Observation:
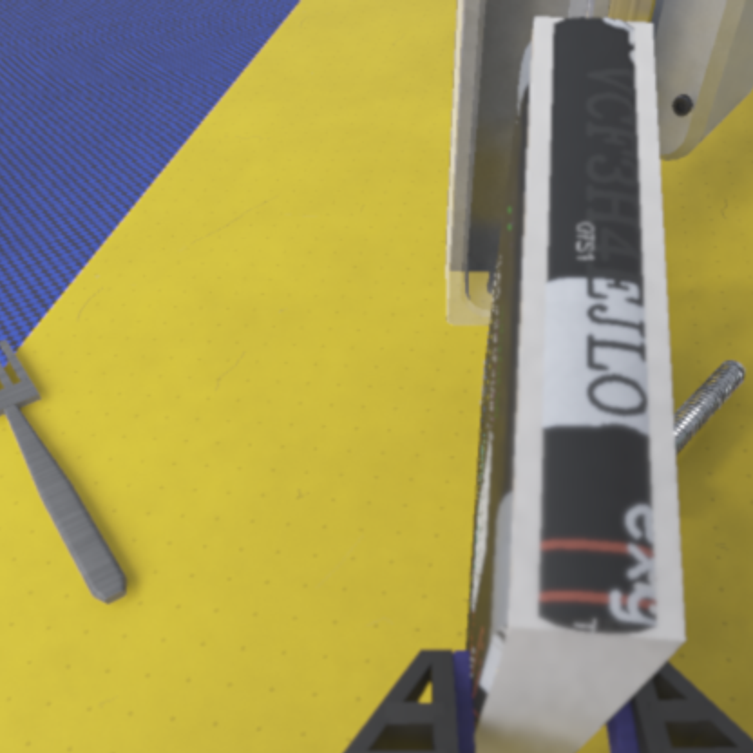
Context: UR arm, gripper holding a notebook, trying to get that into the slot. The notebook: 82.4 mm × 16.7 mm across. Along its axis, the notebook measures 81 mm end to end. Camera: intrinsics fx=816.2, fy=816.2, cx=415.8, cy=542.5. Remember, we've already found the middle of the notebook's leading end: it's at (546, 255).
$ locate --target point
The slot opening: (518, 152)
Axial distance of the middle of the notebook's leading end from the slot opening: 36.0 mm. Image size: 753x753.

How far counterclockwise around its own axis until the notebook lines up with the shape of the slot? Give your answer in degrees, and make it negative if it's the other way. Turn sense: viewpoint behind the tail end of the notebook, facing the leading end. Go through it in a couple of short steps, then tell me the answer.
Across its leading end, its midline runs from (503, 252) to (589, 258)
Matched to the slot, that would run from (503, 252) to (589, 258)
So it's rolled about 0°
Final answer: 0
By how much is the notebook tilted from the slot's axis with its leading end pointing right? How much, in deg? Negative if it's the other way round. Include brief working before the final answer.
Leading end at (546, 255)
50 mm back along its center line: (539, 517)
If it were straight, that would be at (575, 493)
The difference has a component of 38.0 px left
At about 7.18 px/mm, that's 38.0 / 7.18 = 5.3 mm
Its tail end leans asin(5.3 / 50) = 6° that way, so its leading end points right
Final answer: +6
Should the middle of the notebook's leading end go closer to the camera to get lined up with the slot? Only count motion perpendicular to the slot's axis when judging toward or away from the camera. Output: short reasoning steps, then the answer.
Leading end at (546, 255), slot at (518, 152)
Gap along the axis ≈ 36.0 mm
Pushed straight in, it lands at (532, 133)
Its miss has a component of 15.8 px closer to the camera
Scale that way ≈ 4.76 px/mm
Offset = 15.8 / 4.76 = 3.3 mm
Final answer: no
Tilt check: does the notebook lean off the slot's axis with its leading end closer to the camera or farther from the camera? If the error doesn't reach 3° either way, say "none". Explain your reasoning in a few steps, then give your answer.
If it were straight, the notebook would be seen about 39° from end-on
It's seen about 46° from end-on
Its tail end leans 46 - 39 = 7° farther from the camera, so its leading end points closer to the camera
Final answer: closer
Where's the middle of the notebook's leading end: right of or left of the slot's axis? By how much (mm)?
2.9 mm right
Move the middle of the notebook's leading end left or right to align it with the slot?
left
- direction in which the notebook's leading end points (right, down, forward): [0.09, -0.91, 0.42]
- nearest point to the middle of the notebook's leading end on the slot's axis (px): (531, 273)
